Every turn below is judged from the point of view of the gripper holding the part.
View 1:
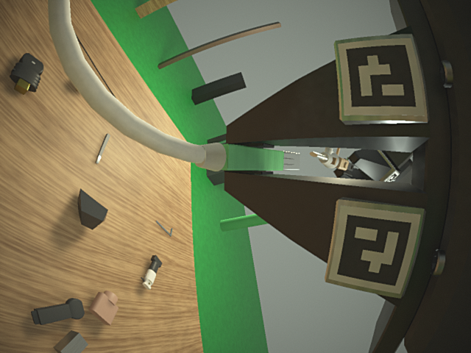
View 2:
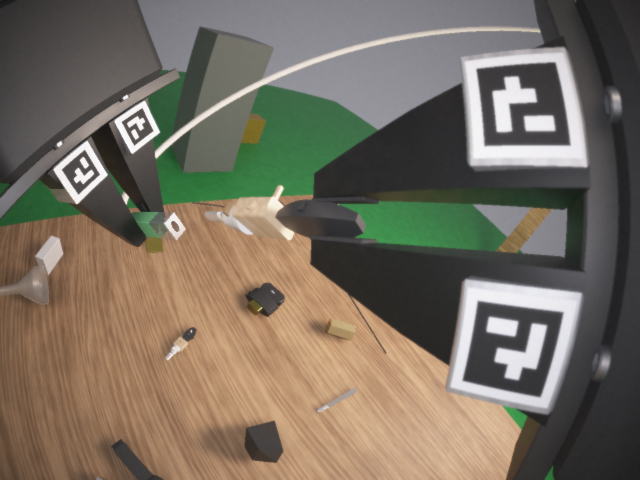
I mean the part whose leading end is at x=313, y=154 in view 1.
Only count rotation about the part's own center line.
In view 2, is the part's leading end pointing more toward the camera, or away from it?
away

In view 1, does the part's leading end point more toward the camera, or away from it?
toward

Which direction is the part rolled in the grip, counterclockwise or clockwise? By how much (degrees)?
31° clockwise
